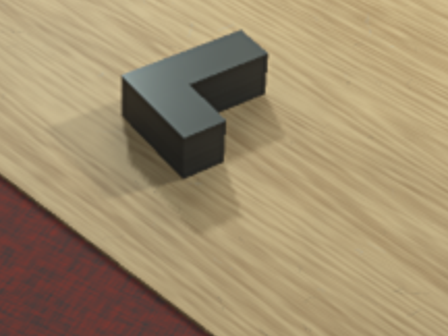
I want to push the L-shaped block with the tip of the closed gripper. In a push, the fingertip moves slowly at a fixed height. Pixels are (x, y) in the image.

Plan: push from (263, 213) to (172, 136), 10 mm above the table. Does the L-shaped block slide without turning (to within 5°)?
No
